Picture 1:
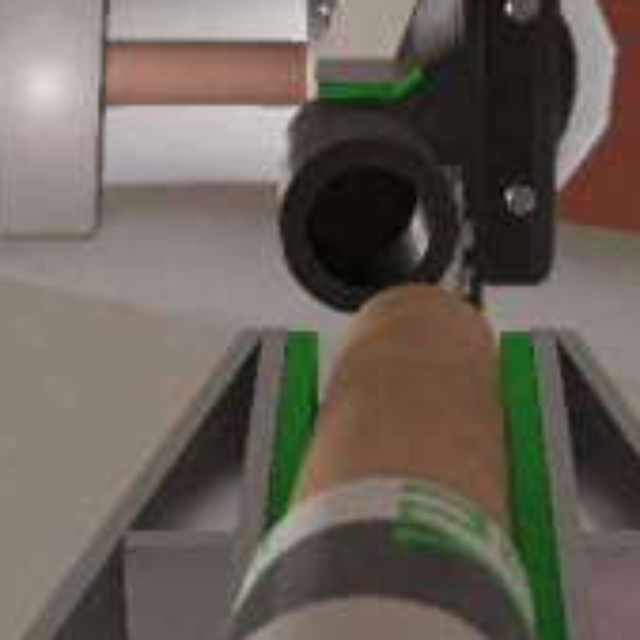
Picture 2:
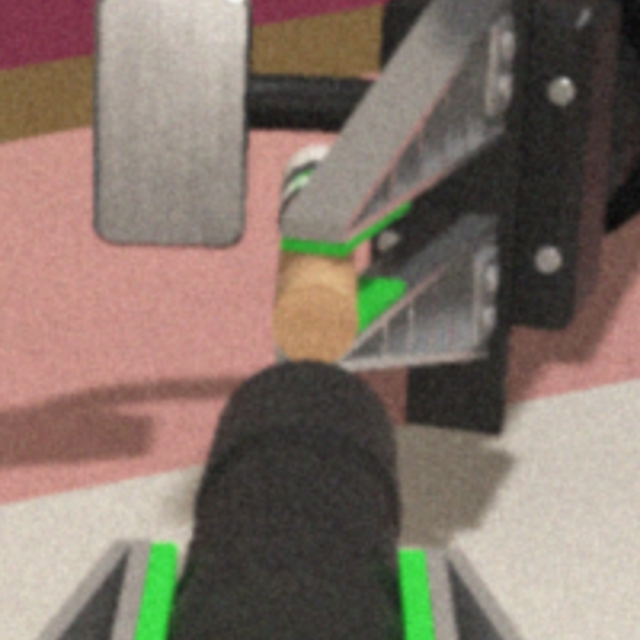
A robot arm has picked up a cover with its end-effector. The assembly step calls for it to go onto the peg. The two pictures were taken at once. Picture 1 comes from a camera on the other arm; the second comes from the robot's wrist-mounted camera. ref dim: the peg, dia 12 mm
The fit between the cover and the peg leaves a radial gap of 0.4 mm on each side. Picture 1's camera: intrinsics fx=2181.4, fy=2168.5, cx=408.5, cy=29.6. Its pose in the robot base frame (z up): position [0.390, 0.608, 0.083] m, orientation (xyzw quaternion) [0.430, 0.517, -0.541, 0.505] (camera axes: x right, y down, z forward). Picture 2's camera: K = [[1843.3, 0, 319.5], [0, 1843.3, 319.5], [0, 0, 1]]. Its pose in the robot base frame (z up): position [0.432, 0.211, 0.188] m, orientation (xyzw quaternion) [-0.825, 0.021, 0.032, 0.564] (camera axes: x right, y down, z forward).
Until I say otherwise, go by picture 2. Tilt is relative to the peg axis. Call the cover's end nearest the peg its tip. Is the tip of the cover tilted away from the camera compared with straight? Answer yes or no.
yes
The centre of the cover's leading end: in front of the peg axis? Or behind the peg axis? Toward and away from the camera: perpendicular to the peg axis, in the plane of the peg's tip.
In front
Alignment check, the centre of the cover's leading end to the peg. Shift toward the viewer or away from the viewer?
Away
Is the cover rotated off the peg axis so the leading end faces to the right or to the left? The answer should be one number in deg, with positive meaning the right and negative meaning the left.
+1
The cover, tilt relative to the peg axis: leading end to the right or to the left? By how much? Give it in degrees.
Right, 1 deg
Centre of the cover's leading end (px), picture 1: [369, 227]
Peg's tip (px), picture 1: [418, 364]
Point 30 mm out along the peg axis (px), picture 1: [427, 293]
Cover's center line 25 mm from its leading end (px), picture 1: [359, 192]
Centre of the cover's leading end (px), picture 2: [304, 447]
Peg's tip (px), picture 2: [315, 324]
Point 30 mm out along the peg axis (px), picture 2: [312, 396]
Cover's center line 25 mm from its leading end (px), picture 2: [297, 522]
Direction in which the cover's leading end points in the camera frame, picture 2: [0.02, -0.20, 0.98]
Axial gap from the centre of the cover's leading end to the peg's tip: 65.4 mm
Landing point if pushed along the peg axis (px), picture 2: [311, 276]
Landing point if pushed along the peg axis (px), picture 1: [326, 354]
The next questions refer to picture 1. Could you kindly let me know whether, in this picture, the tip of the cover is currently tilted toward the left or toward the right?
The tip is tilted toward the right.
